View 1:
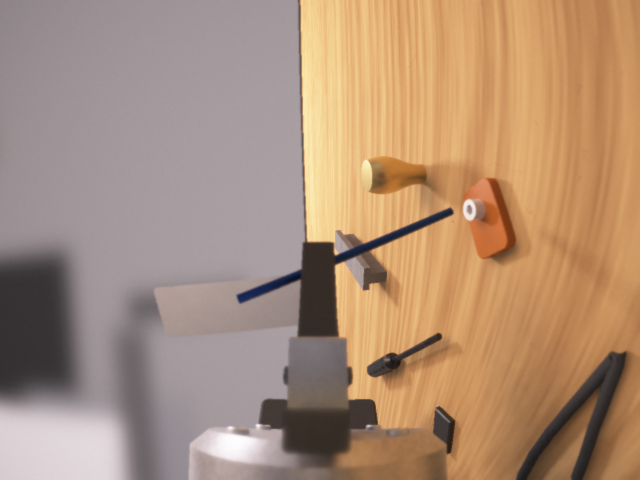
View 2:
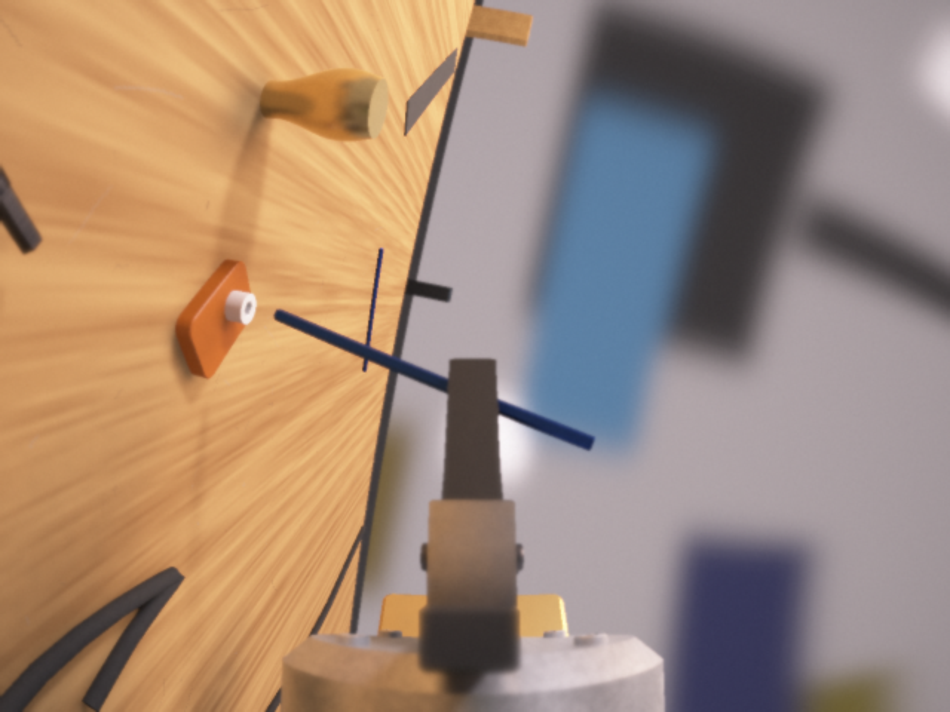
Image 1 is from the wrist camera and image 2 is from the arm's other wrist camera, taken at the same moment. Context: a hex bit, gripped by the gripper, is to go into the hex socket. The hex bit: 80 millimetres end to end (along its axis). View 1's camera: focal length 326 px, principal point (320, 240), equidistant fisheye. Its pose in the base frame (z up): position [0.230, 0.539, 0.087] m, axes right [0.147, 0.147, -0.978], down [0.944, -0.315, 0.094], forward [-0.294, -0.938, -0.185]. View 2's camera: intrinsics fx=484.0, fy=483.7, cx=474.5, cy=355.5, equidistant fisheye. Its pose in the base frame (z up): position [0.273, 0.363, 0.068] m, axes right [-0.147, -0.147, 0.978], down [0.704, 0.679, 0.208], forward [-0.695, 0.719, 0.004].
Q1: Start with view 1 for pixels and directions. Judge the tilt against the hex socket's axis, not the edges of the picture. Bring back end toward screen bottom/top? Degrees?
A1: Toward screen top, 15.4°

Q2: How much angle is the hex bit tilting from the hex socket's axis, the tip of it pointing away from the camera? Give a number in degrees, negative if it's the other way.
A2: 2.8

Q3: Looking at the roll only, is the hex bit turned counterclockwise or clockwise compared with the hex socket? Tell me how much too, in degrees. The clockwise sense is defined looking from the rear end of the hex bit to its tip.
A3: Unclear from this view: somewhere between 9.0° clockwise and 21.0° counterclockwise. A closer look or another angle would help.

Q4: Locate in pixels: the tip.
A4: (451, 211)

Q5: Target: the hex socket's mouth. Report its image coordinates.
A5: (469, 210)

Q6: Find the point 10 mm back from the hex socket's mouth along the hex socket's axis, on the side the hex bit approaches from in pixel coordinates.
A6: (448, 211)

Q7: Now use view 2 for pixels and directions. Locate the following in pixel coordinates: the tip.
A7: (277, 314)

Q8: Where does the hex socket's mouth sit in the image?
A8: (248, 309)

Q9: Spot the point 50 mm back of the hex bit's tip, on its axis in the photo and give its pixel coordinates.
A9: (458, 390)

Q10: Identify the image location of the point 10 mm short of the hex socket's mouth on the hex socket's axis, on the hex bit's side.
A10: (282, 316)

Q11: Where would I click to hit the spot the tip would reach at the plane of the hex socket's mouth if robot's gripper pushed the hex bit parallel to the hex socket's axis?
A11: (248, 308)

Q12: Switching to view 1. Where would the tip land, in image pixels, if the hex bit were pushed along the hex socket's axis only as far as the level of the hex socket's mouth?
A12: (469, 210)

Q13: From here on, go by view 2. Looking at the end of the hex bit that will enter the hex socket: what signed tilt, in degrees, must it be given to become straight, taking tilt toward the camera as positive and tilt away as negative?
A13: 12.8°

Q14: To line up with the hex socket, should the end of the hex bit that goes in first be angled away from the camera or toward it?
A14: toward
